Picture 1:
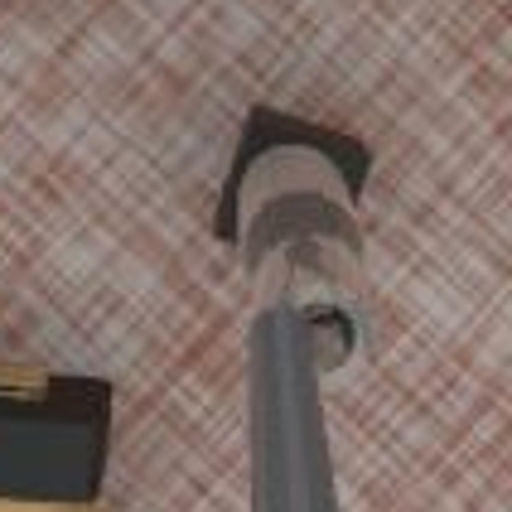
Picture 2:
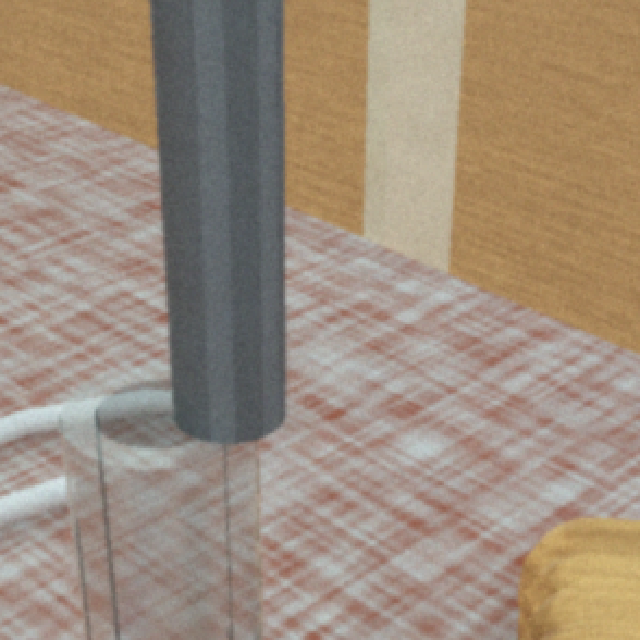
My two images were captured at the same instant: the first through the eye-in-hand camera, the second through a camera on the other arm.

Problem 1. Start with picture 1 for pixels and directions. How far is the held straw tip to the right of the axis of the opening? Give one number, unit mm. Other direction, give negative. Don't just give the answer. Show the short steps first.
Leading end at (279, 337), opening at (319, 337)
Gap along the axis ≈ 0.2 mm
Pushed straight in, it lands at (279, 337)
Its miss has a component of 39.3 px left
Scale that way ≈ 6.05 px/mm
Offset = 39.3 / 6.05 = 6.5 mm
=> -6.5
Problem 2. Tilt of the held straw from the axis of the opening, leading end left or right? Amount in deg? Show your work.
Leading end at (279, 337)
50 mm back along its center line: (291, 478)
If it were straight, that would be at (292, 471)
The difference has a component of 1.5 px left
At about 7.92 px/mm, that's 1.5 / 7.92 = 0.2 mm
Its back end leans asin(0.2 / 50) = 0° that way
=> 0°
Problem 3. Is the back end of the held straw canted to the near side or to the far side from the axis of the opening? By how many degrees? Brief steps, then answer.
Leading end at (279, 337)
50 mm back along its center line: (291, 478)
If it were straight, that would be at (292, 471)
The difference has a component of 6.1 px to the far side
At about 7.91 px/mm, that's 6.1 / 7.91 = 0.8 mm
Its back end leans asin(0.8 / 50) = 1° that way, so its leading end points to the near side
=> far side, 1°
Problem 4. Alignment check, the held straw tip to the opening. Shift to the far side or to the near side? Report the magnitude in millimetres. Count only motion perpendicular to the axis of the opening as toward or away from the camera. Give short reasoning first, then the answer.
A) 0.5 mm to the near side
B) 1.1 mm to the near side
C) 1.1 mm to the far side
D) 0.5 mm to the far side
Picture 1: leading end at (279, 337), opening at (319, 337)
Picture 2: leading end at (229, 413), opening at (159, 413)
Let g be the gap along the axis, d the offset away from picture 1's camera, and s the offset to the right in picture 1
s ≈ -6.5 mm
In picture 1 it looks -1.2 mm out along the axis: 0.33 g + 0.94 d + 0.04 s = -1.2
In picture 2 it looks -0.4 mm out along the axis: 0.85 g + 0.53 d + 0.01 s = -0.4
Solving: g = 0.3 mm, d = -1.1 mm
=> C
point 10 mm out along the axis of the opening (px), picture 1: (323, 359)
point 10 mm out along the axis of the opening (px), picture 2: (153, 318)
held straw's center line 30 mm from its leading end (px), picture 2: (219, 96)
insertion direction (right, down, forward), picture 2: [0.00, 0.82, 0.57]
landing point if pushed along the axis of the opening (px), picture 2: (229, 415)
